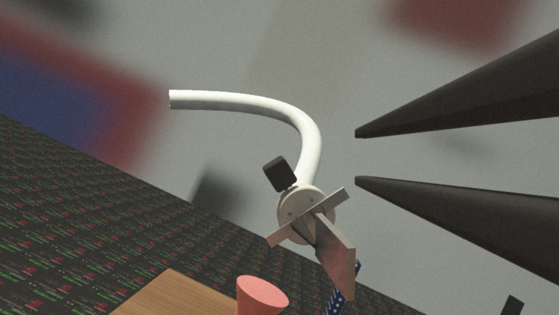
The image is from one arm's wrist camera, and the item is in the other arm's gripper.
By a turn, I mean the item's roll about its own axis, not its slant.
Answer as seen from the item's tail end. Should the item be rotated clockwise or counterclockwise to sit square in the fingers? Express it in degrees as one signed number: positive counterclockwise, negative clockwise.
-31
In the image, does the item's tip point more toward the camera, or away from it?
Toward
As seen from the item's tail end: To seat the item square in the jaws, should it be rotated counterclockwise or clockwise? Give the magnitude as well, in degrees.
Clockwise, 31 deg
